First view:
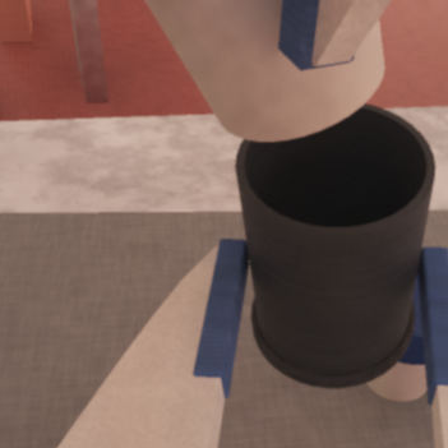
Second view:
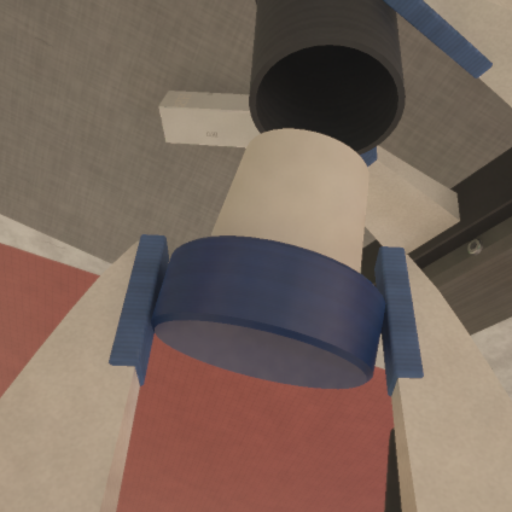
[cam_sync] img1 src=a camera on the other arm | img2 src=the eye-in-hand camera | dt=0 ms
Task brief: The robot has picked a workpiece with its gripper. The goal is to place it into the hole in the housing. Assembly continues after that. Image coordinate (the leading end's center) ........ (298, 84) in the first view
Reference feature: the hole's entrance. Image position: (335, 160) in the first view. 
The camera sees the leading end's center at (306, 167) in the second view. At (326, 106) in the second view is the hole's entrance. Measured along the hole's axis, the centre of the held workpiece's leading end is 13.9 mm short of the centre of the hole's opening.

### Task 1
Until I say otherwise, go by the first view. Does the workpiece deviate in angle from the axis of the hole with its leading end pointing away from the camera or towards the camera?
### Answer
Towards

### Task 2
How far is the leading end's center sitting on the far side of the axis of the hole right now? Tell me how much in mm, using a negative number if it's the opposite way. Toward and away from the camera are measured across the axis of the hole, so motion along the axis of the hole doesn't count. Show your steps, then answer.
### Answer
The first view: leading end at (298, 84), hole at (335, 160)
The second view: leading end at (306, 167), hole at (326, 106)
Let g be the gap along the axis, d the offset away from the first view's camera, and s the offset to the right in the first view
s ≈ -5.7 mm
In the first view it looks 11.1 mm out along the axis: 0.76 g + 0.65 d + 0.02 s = 11.1
In the second view it looks 12.2 mm out along the axis: 0.66 g - 0.45 d - 0.59 s = 12.2
Solving: g = 14.0 mm, d = 0.9 mm
So: 0.9
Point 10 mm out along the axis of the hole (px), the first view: (336, 110)
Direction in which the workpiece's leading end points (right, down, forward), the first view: [0.25, 0.60, 0.76]
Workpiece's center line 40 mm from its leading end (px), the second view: (262, 348)
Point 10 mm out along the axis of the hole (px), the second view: (326, 140)
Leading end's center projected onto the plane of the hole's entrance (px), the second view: (307, 121)
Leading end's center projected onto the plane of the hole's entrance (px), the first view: (301, 156)
